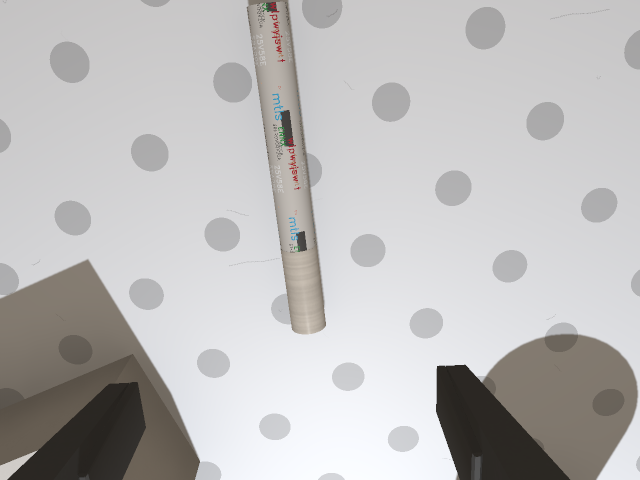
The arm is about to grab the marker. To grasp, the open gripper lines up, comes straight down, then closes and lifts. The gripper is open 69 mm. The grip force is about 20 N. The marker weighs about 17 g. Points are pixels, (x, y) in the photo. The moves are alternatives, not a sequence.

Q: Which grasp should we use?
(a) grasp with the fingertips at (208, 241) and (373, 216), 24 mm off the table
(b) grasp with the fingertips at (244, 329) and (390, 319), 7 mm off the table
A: (b)
